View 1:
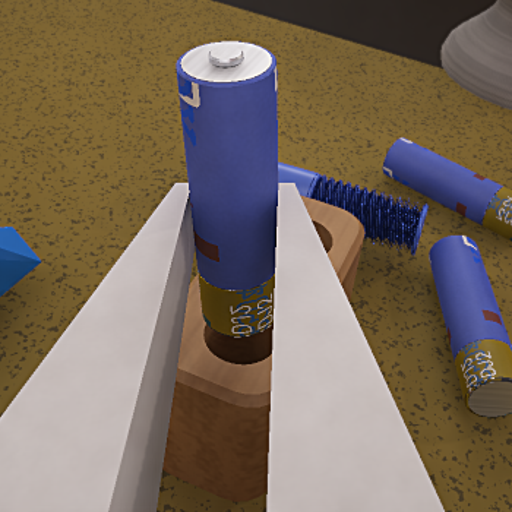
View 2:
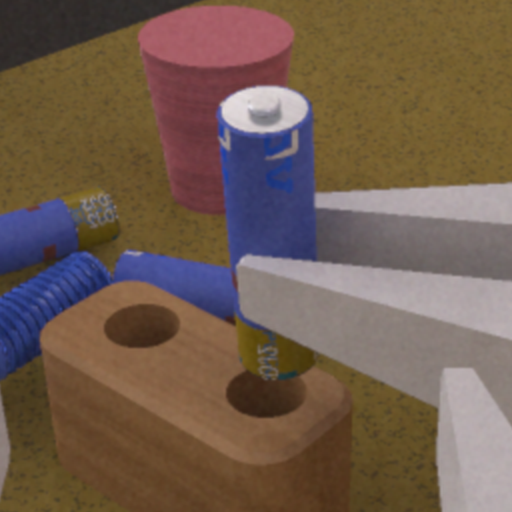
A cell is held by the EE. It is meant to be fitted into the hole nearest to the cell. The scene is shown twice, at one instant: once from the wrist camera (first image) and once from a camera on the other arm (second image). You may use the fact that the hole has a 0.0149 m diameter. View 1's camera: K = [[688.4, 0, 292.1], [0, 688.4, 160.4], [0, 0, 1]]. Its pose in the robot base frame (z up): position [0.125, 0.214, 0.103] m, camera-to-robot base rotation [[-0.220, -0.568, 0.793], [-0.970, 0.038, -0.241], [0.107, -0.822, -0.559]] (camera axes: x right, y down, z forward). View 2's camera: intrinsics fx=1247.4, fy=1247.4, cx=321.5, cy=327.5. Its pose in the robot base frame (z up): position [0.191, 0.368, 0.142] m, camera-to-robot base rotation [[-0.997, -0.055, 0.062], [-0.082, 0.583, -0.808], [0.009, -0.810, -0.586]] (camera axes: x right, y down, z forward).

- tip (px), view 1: [241, 308]
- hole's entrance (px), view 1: [242, 333]
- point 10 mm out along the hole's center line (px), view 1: [245, 297]
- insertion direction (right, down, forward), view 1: [-0.11, 0.82, 0.56]
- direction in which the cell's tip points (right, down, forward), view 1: [0.00, 0.83, 0.56]
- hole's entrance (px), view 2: [266, 391]
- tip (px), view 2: [279, 353]
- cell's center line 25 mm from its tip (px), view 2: [272, 241]
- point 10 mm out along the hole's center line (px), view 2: [265, 347]
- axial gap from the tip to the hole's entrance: 9.8 mm
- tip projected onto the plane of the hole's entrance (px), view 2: [279, 396]
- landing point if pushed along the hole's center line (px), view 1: [237, 344]

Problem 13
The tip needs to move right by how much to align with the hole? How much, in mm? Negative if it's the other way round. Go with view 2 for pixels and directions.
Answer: -2.4

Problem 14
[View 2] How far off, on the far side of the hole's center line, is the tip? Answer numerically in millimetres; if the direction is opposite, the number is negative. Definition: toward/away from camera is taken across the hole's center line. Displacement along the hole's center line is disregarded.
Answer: -1.5

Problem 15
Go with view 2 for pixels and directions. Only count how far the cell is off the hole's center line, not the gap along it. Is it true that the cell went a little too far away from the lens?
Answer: No

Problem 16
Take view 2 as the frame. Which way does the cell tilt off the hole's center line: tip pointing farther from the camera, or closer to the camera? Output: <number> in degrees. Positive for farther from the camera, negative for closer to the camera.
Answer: +6

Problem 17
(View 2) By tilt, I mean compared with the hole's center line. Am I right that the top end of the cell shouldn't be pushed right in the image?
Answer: No

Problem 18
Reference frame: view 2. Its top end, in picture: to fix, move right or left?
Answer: right

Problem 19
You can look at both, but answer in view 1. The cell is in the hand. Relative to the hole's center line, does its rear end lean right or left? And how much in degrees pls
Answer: 6° left

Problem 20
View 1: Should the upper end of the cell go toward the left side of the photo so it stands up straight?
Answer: No
